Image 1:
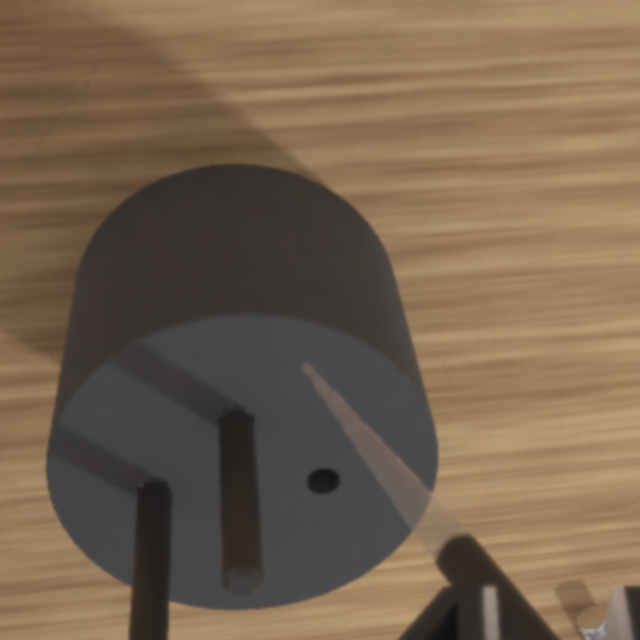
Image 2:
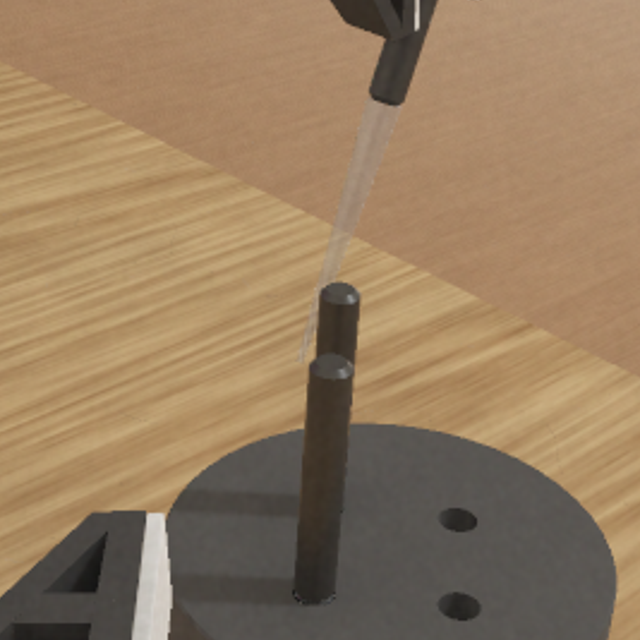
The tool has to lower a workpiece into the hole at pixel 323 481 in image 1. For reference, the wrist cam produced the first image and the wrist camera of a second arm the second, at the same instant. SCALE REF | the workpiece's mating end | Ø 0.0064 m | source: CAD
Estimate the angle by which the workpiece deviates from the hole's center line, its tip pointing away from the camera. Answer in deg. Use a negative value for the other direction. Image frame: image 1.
-1
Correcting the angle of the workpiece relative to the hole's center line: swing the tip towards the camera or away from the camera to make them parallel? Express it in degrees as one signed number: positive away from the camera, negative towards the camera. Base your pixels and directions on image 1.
1
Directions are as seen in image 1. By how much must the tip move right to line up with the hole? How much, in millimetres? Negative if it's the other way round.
0.6
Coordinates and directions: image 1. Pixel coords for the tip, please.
[305, 366]
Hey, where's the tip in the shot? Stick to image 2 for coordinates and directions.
[299, 362]
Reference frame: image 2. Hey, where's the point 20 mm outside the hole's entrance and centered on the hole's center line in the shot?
[470, 422]
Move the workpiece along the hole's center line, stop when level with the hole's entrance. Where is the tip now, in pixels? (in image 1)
[299, 319]
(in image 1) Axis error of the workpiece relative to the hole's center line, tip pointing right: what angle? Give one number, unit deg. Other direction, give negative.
-20
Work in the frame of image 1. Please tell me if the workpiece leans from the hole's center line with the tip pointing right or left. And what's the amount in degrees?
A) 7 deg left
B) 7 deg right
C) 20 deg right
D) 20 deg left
D
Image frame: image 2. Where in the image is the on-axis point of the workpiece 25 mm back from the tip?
[341, 234]
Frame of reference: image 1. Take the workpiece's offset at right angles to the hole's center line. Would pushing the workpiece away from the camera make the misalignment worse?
No
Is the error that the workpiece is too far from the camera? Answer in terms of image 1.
No
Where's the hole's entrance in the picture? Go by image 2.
[457, 519]
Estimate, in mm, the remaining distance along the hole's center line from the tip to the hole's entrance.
14.5 mm
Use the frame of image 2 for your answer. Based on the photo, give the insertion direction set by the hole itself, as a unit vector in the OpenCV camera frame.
[-0.06, 0.88, 0.47]
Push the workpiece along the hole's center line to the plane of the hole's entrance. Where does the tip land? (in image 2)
[295, 428]
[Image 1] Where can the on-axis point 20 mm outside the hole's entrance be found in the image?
[332, 551]
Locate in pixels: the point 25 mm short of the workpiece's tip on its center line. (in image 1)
[372, 448]
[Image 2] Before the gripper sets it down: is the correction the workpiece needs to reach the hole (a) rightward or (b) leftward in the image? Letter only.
a
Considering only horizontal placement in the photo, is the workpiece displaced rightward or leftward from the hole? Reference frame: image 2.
It's displaced leftward.
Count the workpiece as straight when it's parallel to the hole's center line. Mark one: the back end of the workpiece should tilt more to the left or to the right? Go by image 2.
left
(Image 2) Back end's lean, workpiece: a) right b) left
a
